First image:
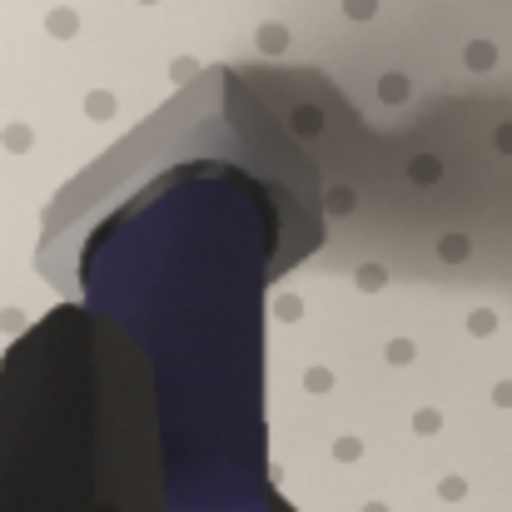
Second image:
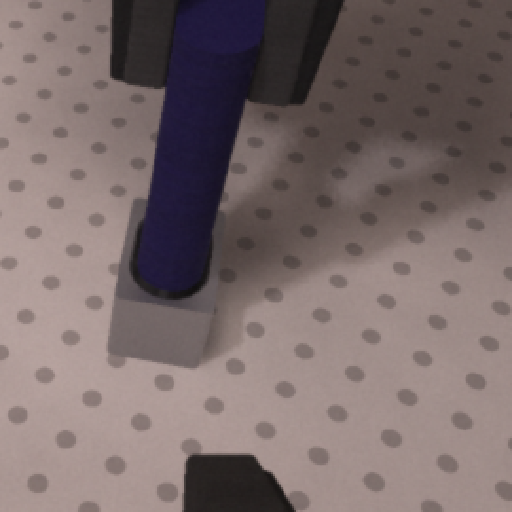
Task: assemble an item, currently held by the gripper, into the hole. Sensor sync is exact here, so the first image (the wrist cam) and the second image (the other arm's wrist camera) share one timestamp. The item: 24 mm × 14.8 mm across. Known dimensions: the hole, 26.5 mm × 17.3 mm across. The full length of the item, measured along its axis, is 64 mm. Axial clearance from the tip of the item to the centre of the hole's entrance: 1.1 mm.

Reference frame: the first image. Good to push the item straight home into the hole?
Yes. It's lined up and straight, so push it straight in.
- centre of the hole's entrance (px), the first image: [178, 250]
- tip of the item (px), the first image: [176, 255]
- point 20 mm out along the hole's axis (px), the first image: [170, 320]
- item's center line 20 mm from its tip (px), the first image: [168, 326]
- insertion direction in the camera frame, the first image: [0.10, -0.40, 0.91]
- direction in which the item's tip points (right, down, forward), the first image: [0.10, -0.39, 0.91]
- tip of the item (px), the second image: [172, 250]
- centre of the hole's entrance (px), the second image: [171, 252]
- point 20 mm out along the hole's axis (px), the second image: [184, 191]
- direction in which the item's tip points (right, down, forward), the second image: [0.00, 0.61, 0.79]
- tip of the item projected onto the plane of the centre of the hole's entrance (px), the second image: [172, 253]
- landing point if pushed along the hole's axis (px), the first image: [176, 252]
